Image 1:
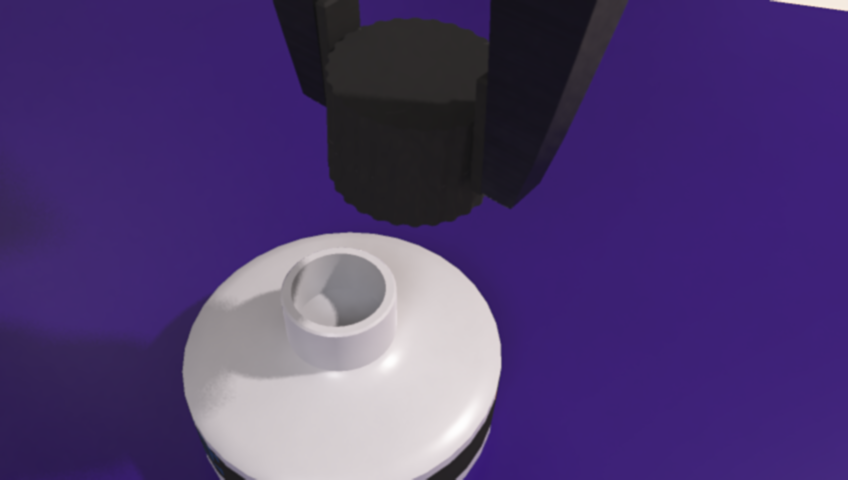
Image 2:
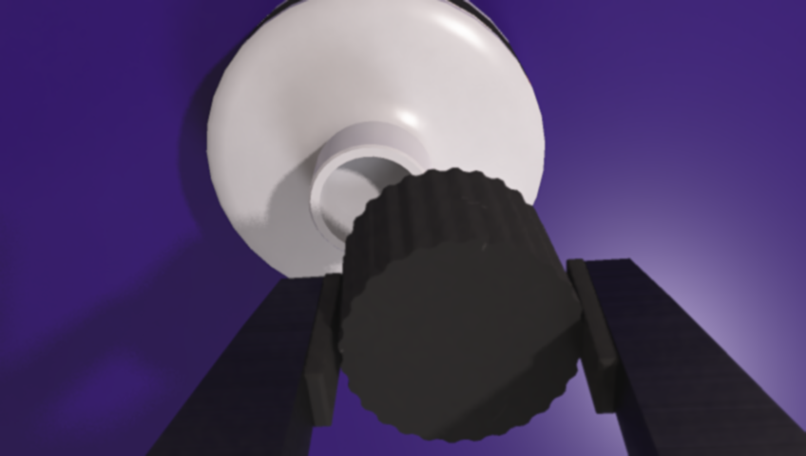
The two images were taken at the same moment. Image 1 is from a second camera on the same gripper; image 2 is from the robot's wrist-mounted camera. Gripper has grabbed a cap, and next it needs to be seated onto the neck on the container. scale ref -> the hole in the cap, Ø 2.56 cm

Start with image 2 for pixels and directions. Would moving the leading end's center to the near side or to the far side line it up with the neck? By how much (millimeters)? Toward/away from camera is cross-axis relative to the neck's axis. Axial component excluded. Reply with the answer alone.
far side, 9 mm
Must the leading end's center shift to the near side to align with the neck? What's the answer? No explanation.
no
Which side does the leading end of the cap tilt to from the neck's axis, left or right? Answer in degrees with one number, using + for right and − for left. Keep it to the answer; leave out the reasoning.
-3.0
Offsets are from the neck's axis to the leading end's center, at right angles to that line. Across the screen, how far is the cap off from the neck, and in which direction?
12 mm to the right
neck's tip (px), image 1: (338, 288)
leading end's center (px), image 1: (411, 165)
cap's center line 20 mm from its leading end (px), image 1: (419, 74)
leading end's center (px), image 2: (445, 262)
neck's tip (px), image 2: (371, 204)
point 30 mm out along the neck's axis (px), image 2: (364, 289)
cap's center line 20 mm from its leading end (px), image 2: (462, 344)
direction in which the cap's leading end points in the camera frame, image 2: [-0.05, -0.46, 0.89]
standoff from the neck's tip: 37 mm
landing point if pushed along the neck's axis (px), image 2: (436, 160)
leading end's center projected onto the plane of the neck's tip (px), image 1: (410, 297)
